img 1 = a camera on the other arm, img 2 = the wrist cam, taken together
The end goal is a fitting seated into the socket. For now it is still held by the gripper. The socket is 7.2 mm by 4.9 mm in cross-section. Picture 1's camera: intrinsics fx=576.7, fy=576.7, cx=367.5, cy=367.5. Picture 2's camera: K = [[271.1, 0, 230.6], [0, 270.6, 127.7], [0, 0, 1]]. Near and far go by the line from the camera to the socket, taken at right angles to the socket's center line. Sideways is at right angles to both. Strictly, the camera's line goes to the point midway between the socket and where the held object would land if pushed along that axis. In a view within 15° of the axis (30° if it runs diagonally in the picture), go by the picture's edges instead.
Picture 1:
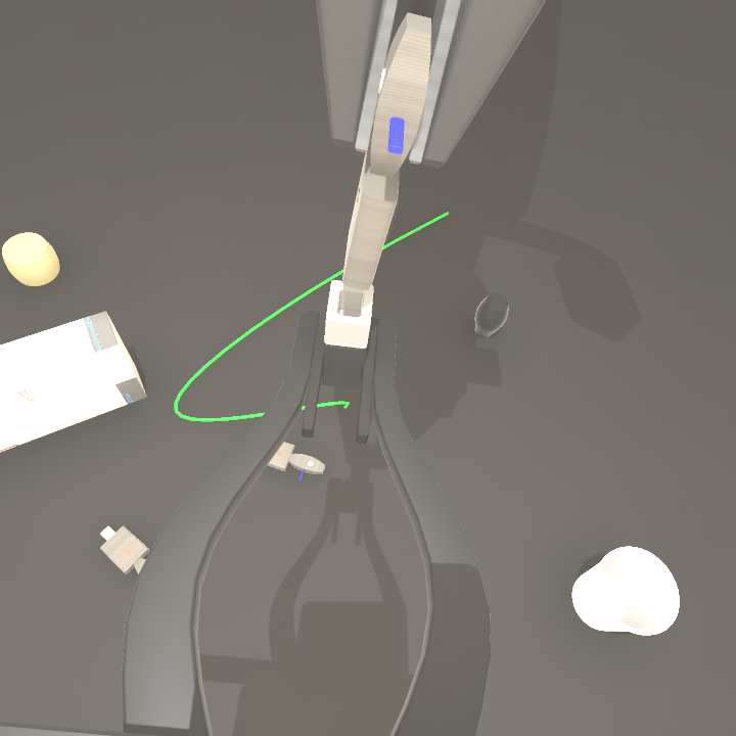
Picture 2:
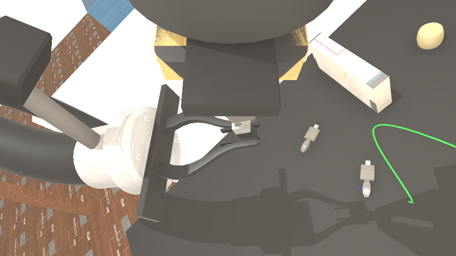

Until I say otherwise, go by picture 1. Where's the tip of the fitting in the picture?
(353, 281)

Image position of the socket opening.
(350, 302)

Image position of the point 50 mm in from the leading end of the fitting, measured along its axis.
(416, 33)

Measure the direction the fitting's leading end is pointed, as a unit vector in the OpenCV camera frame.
[-0.20, 0.58, 0.79]

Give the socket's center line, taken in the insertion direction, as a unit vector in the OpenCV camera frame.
[-0.10, 0.58, 0.81]

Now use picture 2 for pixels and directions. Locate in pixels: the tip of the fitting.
(246, 121)

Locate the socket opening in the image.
(239, 122)

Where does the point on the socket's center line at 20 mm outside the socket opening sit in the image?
(227, 108)

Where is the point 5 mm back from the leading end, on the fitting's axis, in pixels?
(243, 118)

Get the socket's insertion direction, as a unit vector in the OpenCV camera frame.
[0.40, 0.45, 0.80]

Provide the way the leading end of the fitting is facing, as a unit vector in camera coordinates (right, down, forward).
[0.38, 0.37, 0.85]

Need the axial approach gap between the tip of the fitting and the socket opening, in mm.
0.4 mm

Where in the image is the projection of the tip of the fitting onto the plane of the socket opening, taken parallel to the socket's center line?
(246, 121)

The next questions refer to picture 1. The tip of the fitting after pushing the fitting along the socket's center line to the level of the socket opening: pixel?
(353, 282)

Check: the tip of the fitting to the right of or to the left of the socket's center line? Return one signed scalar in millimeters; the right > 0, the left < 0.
0.2

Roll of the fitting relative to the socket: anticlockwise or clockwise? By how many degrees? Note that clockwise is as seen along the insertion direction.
0.0°

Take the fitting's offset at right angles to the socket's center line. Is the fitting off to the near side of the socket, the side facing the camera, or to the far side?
far

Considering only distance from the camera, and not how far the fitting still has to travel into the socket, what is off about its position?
It is too far from the camera

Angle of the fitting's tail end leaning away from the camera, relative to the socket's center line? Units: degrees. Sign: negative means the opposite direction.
0.9

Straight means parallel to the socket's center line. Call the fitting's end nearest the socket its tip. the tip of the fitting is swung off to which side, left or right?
left

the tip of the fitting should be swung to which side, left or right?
right
